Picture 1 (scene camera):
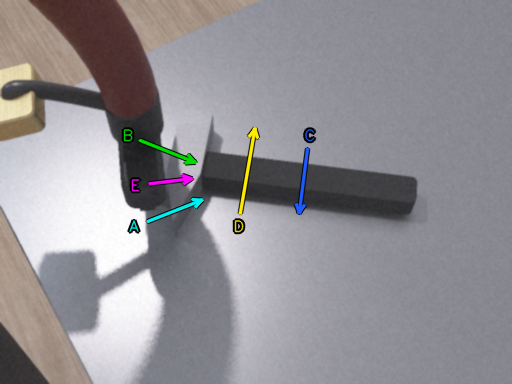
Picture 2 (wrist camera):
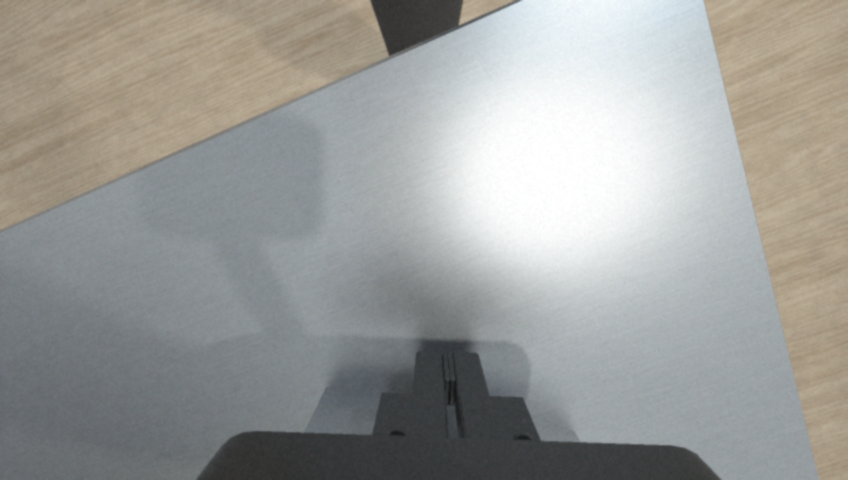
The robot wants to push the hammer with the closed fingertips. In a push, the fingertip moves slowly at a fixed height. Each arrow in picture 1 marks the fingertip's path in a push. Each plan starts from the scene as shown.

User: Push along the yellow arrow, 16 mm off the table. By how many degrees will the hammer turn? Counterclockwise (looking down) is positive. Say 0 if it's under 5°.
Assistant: 56

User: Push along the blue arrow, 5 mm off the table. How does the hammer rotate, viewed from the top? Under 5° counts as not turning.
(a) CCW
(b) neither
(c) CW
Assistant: c

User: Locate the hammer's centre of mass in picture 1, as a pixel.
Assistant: (200, 164)
